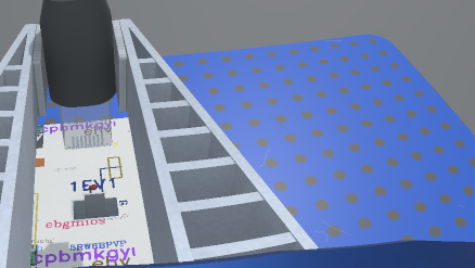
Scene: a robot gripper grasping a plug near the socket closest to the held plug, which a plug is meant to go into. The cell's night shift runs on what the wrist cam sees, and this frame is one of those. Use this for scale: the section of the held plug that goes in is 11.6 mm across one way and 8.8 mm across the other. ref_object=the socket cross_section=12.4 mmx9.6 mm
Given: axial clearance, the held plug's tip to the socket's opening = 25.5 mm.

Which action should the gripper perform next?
It's lined up and straight, so slide it straight in.

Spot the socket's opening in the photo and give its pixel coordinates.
(95, 208)

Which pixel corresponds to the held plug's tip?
(88, 140)

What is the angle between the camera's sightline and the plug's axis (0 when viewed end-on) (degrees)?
51

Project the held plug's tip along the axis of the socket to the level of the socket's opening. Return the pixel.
(95, 208)

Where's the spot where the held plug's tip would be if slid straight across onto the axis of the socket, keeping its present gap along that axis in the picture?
(88, 139)

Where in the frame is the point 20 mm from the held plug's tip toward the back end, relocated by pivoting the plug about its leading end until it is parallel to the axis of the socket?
(80, 72)

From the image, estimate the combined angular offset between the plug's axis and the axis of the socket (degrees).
0
